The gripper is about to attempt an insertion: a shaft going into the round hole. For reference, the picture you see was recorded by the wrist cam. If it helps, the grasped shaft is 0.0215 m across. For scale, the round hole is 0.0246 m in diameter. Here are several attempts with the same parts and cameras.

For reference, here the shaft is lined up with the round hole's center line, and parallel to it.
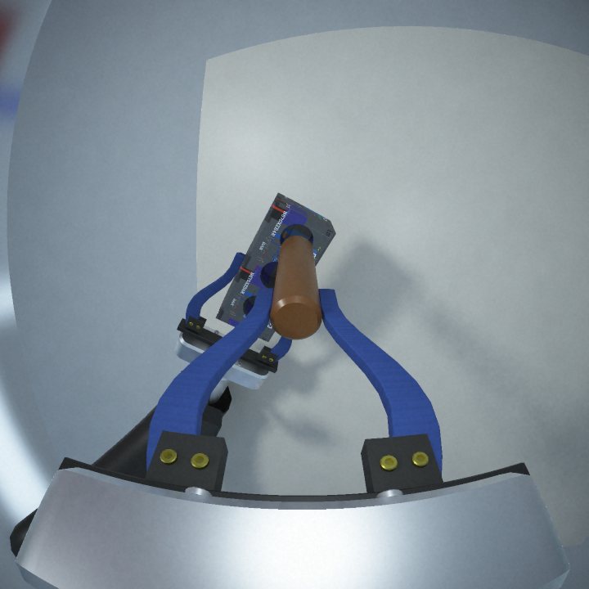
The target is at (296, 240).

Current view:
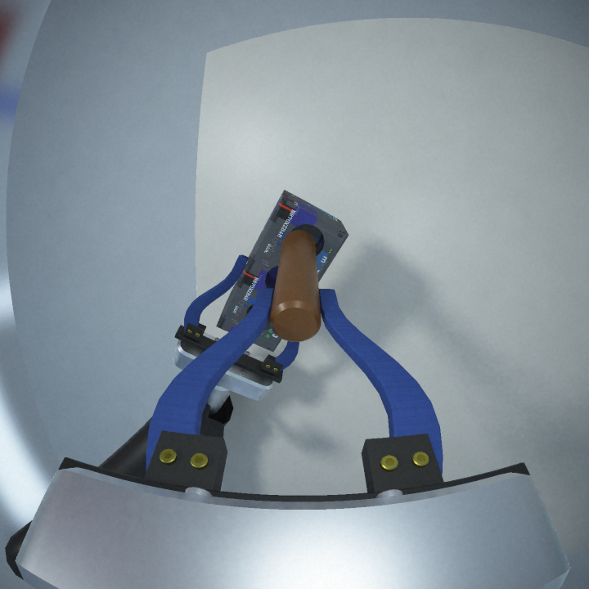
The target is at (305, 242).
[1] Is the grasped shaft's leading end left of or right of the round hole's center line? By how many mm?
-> 4.6 mm left
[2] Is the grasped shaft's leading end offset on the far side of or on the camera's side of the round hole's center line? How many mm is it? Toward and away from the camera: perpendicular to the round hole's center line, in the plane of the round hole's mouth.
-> 0.8 mm to the far side
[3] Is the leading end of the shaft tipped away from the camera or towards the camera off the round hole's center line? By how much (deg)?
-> 3.9° towards
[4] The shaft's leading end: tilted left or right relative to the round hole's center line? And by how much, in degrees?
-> 1.4° right
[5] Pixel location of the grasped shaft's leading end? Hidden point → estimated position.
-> (298, 244)

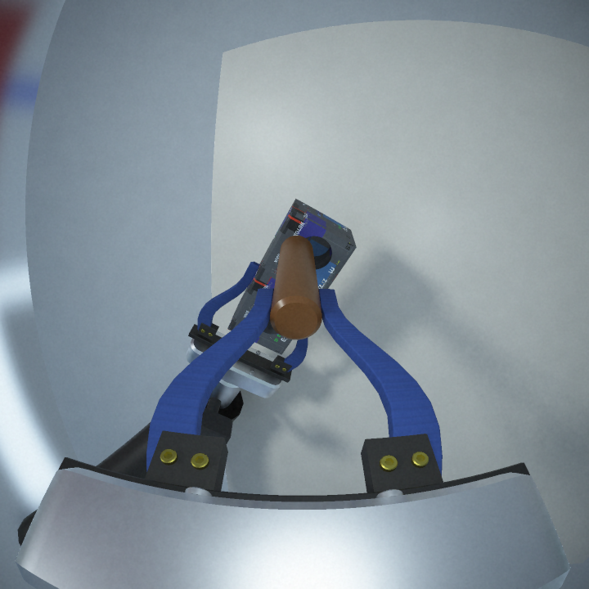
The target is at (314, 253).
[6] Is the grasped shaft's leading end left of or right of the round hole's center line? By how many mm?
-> 11.9 mm left
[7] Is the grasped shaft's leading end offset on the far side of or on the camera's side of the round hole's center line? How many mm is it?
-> 2.7 mm to the camera's side
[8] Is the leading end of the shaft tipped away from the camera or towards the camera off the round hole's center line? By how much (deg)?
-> 2.1° away
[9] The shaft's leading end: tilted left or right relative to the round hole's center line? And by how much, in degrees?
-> 3.7° left
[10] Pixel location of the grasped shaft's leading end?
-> (296, 250)

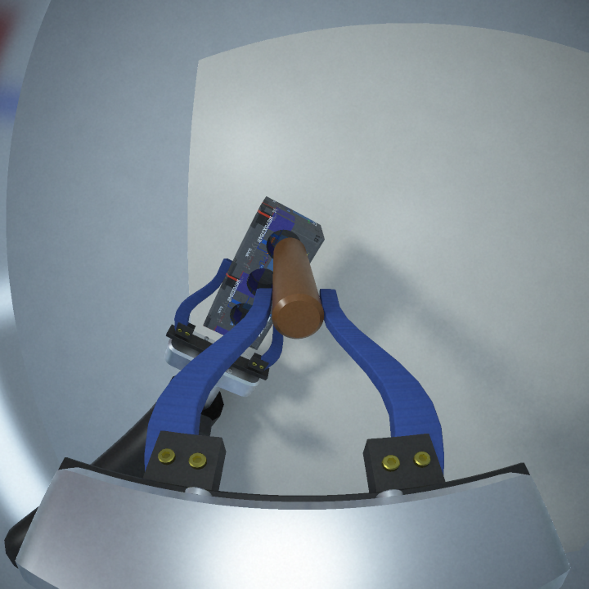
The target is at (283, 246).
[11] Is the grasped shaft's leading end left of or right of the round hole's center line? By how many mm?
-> 4.5 mm right
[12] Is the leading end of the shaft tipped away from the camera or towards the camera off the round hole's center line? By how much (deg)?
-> 1.9° away
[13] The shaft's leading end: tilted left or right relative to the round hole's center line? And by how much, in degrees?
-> 3.5° left
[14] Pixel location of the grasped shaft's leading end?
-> (289, 252)

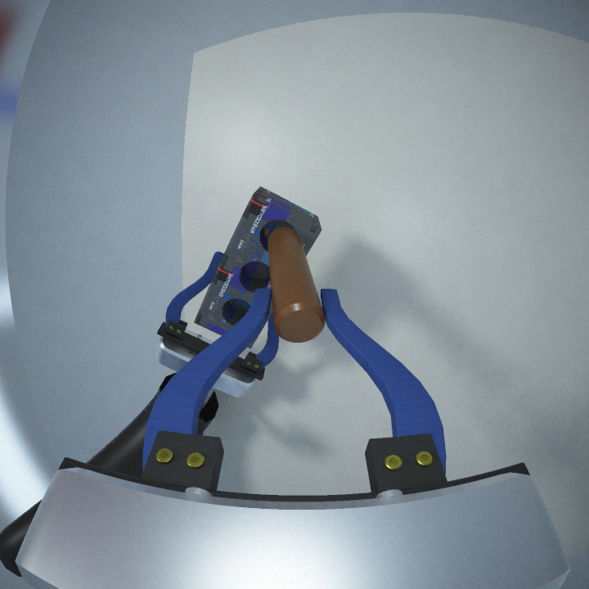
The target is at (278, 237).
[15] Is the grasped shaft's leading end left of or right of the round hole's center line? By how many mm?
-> 4.2 mm right
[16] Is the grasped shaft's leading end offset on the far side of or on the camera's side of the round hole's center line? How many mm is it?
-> 1.0 mm to the far side
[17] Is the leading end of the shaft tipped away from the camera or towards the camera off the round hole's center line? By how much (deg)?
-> 4.9° towards
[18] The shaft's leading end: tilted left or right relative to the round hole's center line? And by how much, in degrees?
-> 7.7° left
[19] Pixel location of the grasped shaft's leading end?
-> (283, 241)

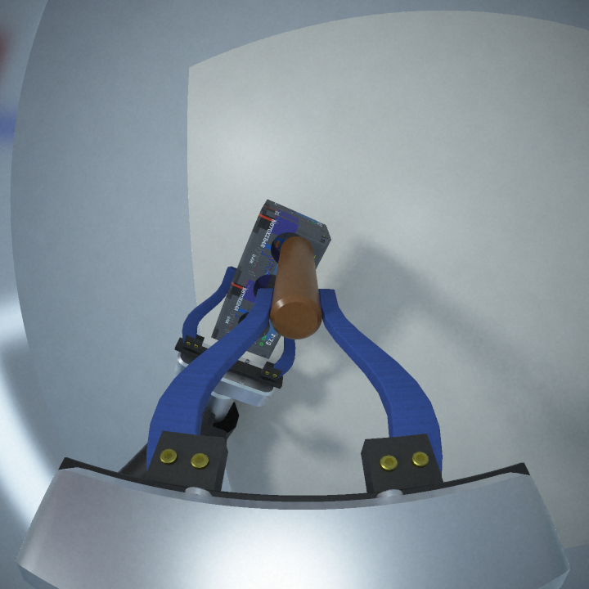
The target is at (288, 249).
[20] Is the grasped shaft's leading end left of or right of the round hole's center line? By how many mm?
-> 5.2 mm right
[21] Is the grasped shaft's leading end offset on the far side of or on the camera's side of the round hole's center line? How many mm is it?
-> 0.4 mm to the camera's side
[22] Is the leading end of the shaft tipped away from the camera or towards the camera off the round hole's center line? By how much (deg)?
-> 0.0°
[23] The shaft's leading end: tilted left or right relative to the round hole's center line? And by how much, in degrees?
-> 0.0°
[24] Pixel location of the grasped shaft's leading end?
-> (296, 250)

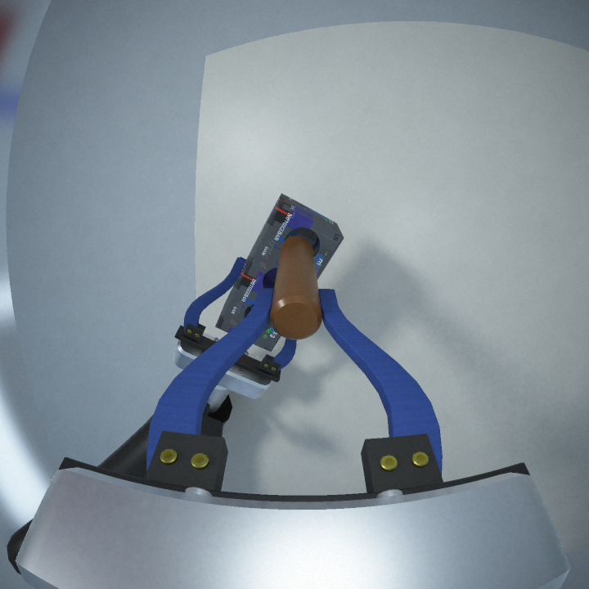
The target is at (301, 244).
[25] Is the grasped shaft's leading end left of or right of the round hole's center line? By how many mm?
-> 3.6 mm left
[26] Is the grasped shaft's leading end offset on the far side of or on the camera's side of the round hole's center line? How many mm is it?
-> 1.6 mm to the far side
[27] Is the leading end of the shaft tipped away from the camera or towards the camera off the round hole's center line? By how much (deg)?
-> 0.0°
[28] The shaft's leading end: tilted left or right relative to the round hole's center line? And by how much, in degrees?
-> 0.0°
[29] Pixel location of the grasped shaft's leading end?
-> (296, 250)

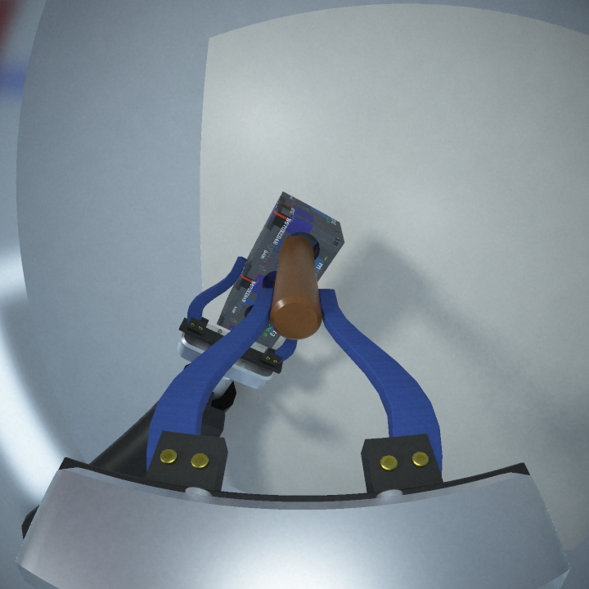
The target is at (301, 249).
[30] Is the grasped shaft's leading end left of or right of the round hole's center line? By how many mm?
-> 3.0 mm left
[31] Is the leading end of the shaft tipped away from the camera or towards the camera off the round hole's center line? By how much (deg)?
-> 5.7° away
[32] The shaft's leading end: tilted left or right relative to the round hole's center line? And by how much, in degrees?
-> 2.1° left
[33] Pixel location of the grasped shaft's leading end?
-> (296, 250)
